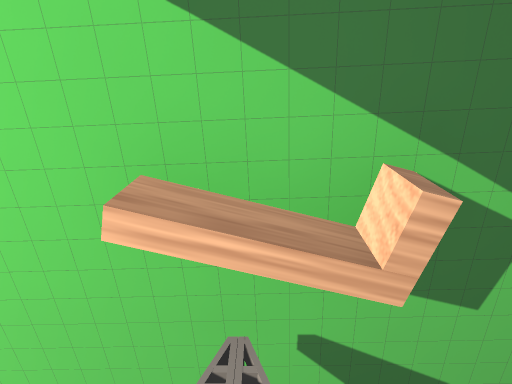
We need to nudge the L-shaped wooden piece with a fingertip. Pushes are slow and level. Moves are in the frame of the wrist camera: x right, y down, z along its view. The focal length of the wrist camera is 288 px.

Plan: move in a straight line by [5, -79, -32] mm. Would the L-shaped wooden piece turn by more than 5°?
Yes.

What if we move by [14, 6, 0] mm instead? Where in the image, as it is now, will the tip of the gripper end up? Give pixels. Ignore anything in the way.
[268, 358]

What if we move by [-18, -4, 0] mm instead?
[199, 337]

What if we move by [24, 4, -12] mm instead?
[291, 368]
